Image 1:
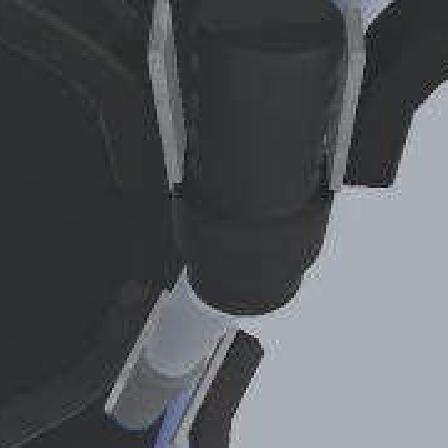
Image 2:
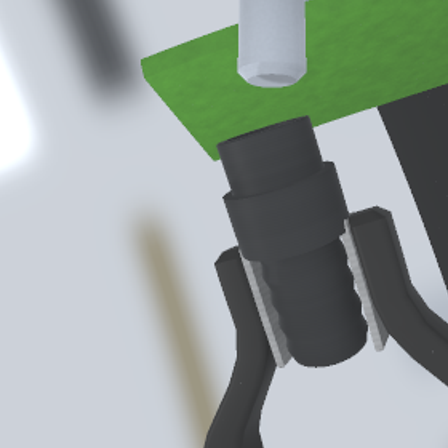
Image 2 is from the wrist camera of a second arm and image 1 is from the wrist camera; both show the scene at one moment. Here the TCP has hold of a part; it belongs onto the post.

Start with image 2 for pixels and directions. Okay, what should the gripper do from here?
Swing the part's tail end 18° to the left and 13° nearer to the camera, pivoting on its leading end. Move the part 2.0 mm to the right and 1.8 mm further from the camera. Then guide it straight on.
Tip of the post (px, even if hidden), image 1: [224, 276]
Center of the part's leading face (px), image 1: [244, 270]
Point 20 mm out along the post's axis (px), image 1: [253, 235]
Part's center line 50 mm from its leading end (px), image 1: [270, 15]
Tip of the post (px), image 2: [271, 81]
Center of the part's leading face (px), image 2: [262, 129]
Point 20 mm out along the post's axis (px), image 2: [271, 177]
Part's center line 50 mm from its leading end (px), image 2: [329, 344]
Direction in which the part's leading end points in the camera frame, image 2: [-0.30, -0.94, -0.14]
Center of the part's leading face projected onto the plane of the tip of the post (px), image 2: [262, 78]
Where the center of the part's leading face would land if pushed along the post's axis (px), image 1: [229, 289]
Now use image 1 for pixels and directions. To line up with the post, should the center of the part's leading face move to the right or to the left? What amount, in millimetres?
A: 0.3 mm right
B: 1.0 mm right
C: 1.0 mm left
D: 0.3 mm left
C
